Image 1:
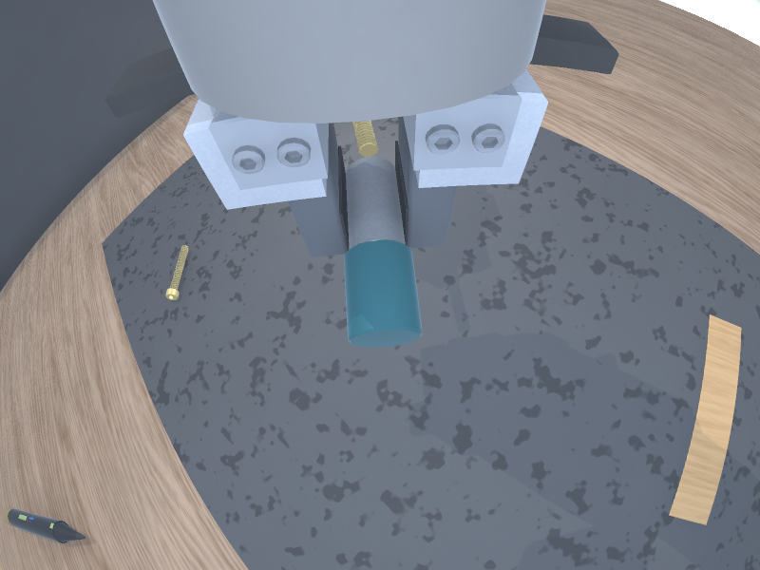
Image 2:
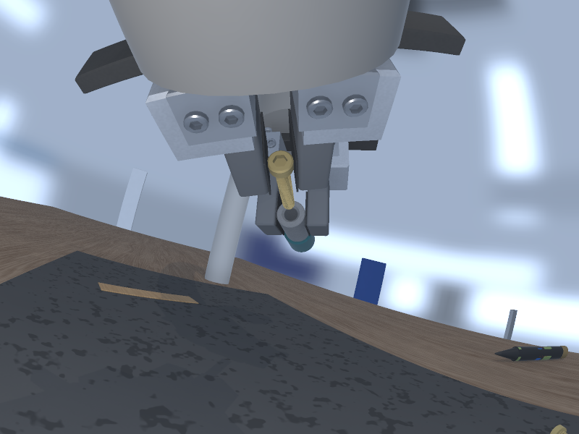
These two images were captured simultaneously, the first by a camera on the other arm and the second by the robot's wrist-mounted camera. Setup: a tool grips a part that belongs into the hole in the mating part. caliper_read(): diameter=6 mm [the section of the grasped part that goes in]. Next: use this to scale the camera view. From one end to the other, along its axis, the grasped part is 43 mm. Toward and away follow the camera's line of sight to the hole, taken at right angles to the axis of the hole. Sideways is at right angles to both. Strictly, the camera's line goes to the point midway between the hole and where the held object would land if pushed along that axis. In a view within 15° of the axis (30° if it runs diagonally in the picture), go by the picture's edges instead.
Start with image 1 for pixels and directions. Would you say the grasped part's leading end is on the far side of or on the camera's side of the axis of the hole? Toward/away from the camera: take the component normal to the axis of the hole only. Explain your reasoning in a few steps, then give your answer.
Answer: Image 1: leading end at [368, 150], hole at [370, 172]
Image 2: leading end at [288, 204], hole at [290, 213]
Let g be the gap along the axis, d the offset away from image 1's camera, and s the offset to the right in image 1
s ≈ 0.0 mm
In image 1 it looks 6.7 mm out along the axis: 0.77 g - 0.64 d = 6.7
In image 2 it looks 4.6 mm out along the axis: 0.39 g - 0.83 d + 0.4 s = 4.6
Solving: g = 6.7 mm, d = -2.4 mm
=> Camera's side

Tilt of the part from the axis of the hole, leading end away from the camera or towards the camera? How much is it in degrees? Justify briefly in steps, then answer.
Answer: Leading end at [368, 150]
10 mm back along its center line: [364, 129]
If it were straight, that would be at [366, 128]
The difference has a component of 0.7 px away from the camera
At about 2.22 px/mm, that's 0.7 / 2.22 = 0.3 mm
Its back end leans asin(0.3 / 10) = 2° that way, so its leading end points towards the camera
=> Towards, 2°

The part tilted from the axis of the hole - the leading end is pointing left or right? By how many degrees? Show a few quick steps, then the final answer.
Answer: Leading end at [368, 150]
10 mm back along its center line: [364, 129]
If it were straight, that would be at [366, 128]
The difference has a component of 2.9 px left
At about 3.14 px/mm, that's 2.9 / 3.14 = 0.9 mm
Its back end leans asin(0.9 / 10) = 5° that way, so its leading end points right
=> Right, 5°
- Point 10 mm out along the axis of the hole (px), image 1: [368, 148]
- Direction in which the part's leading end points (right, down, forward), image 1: [0.17, 0.90, -0.41]
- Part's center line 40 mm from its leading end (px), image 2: [280, 164]
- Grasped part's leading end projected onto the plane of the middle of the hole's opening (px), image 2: [290, 209]
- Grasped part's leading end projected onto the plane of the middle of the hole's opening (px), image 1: [370, 167]
